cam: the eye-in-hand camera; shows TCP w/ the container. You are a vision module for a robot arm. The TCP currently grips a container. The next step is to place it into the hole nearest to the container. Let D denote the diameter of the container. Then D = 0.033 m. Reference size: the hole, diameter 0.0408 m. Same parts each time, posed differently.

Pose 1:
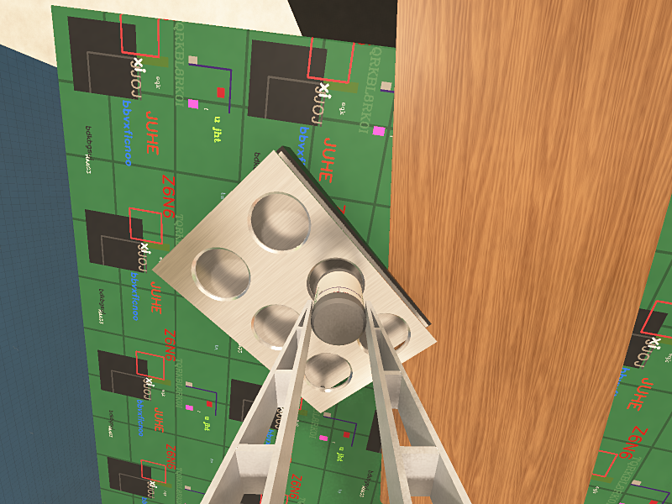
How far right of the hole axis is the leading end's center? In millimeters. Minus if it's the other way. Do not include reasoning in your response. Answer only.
2
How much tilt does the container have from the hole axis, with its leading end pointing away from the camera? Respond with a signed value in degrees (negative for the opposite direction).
0
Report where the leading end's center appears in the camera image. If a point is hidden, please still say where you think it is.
(338, 287)

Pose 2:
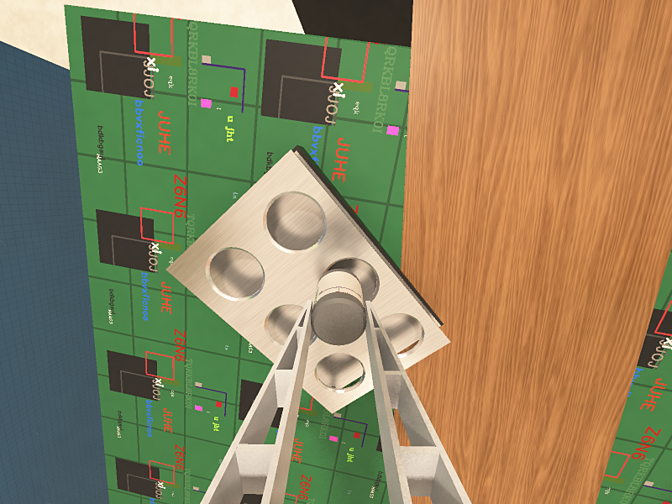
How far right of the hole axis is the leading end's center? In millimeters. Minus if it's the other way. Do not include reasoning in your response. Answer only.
-9
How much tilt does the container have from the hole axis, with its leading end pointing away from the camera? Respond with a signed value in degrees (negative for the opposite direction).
0
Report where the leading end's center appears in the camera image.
(339, 287)

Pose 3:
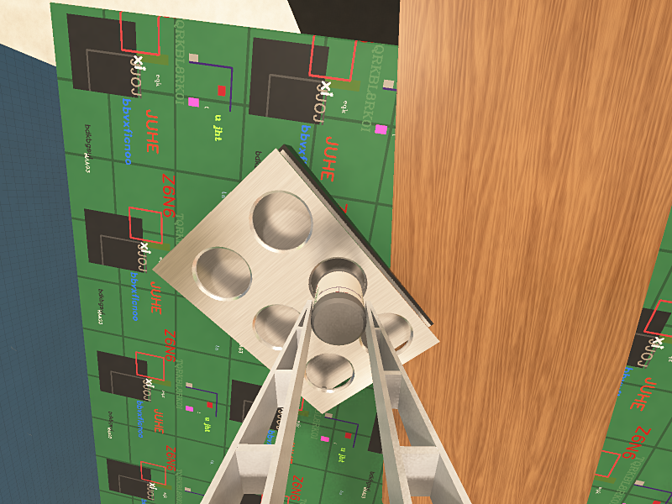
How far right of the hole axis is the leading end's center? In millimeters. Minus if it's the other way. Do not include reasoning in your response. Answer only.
1
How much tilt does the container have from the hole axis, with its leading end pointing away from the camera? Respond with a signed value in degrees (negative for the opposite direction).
0
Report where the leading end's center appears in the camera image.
(339, 287)

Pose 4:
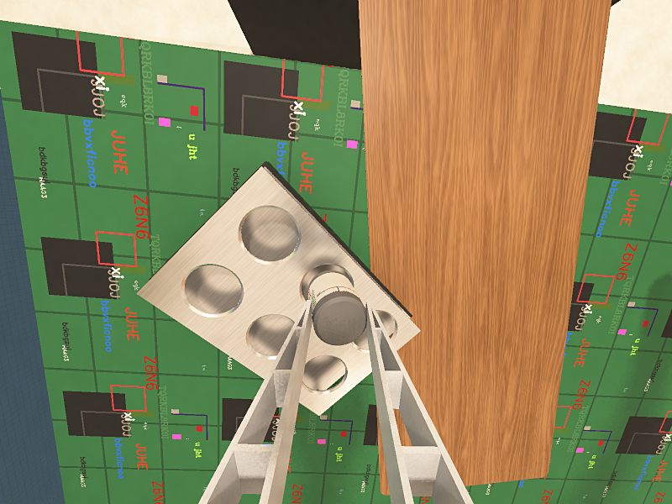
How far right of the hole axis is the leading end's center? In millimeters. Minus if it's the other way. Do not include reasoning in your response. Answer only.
1
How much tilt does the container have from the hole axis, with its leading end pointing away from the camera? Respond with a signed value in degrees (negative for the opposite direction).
0
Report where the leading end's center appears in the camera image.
(329, 289)

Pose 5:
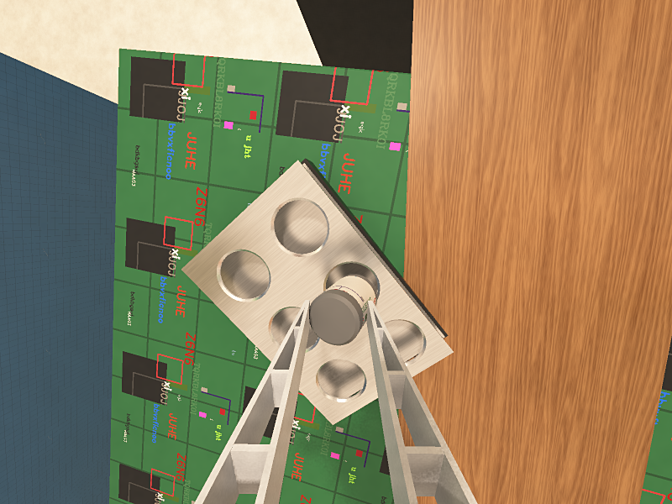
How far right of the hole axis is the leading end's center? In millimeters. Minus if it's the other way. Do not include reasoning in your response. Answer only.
4
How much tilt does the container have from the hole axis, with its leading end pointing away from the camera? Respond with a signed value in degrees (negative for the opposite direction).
2
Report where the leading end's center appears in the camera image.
(356, 294)

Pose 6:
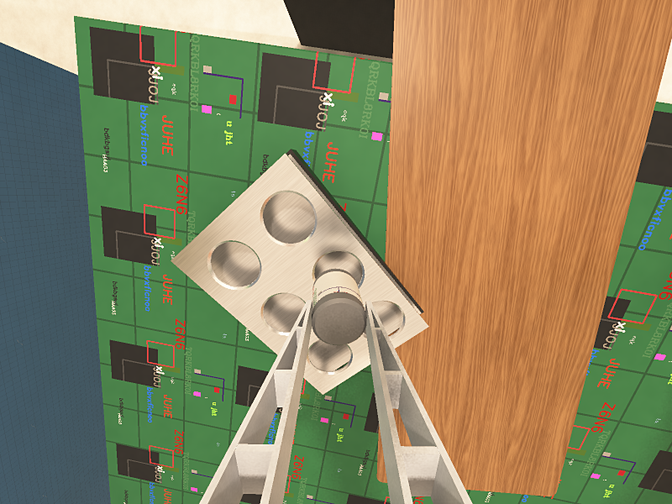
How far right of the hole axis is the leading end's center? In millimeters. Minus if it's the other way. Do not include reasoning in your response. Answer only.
-3
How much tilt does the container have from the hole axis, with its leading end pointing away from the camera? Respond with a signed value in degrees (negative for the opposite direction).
0
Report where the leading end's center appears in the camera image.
(334, 287)

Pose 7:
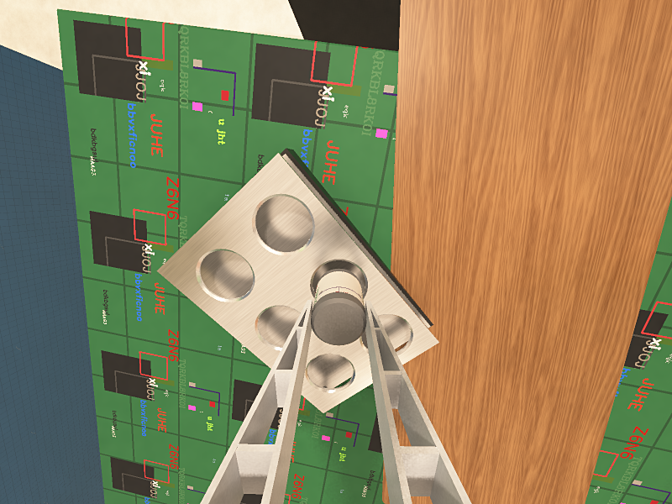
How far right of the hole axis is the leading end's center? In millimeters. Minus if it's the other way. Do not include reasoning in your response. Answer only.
0
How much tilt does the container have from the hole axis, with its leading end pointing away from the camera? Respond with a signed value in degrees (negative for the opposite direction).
0
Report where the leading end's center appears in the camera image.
(339, 287)

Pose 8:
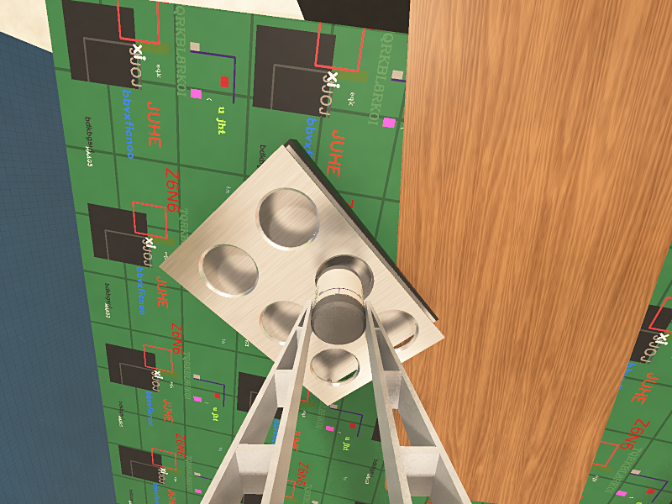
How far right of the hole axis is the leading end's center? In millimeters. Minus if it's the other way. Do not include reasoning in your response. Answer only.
-4
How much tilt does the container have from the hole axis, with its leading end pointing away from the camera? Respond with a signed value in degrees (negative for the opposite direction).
-4
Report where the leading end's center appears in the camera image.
(339, 283)
